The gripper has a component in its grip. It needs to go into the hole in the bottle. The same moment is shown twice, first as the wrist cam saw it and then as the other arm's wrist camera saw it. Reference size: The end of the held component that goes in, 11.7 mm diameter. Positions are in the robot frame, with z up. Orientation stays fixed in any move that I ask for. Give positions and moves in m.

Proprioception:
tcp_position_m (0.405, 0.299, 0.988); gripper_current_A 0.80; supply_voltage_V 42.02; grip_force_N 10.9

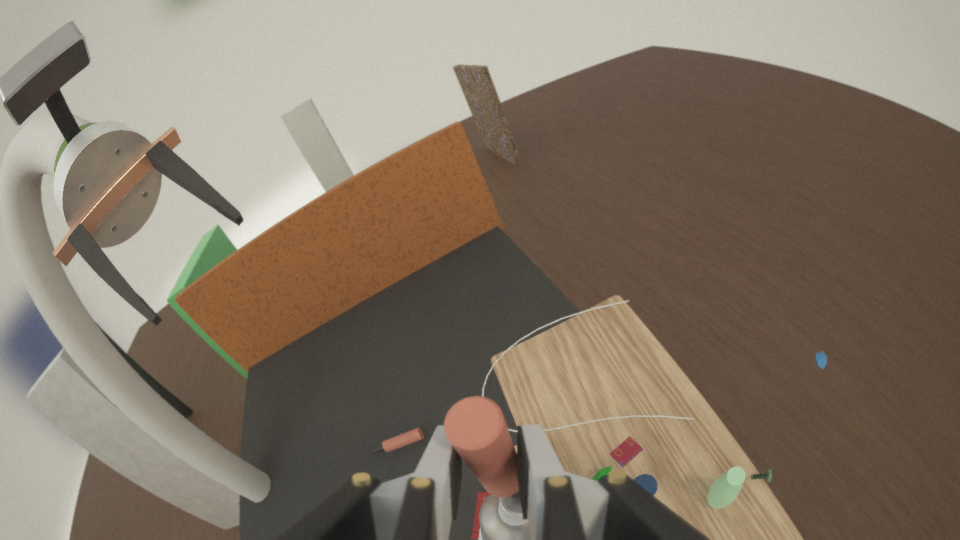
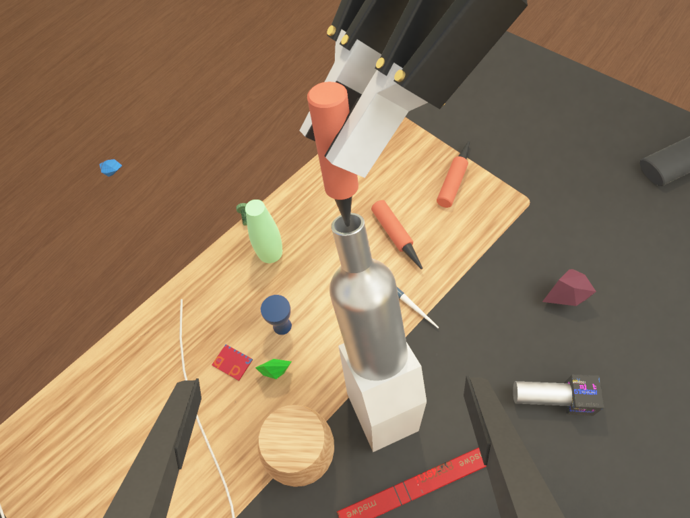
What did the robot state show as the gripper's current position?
(0.405, 0.299, 0.988)
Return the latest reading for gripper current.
0.80 A
